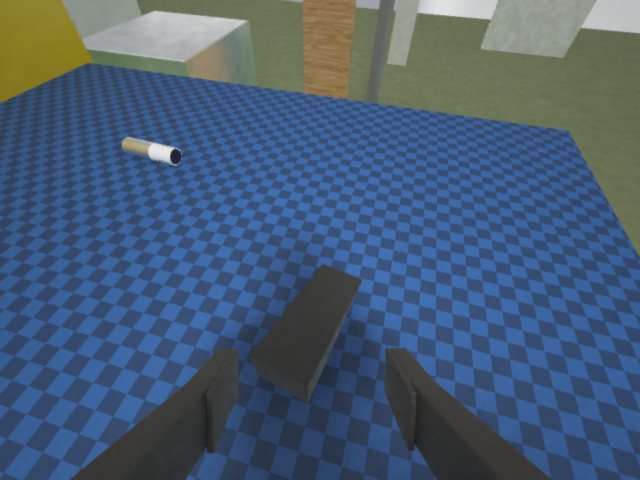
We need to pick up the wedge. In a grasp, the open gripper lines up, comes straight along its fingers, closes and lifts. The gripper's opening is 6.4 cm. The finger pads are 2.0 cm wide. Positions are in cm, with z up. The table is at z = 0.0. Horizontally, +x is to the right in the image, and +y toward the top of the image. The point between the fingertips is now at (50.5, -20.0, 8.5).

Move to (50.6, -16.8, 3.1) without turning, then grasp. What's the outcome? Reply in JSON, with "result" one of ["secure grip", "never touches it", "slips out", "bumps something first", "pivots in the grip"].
{"result": "bumps something first"}

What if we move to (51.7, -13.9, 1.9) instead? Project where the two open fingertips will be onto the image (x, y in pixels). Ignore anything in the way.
(286, 311) and (372, 311)
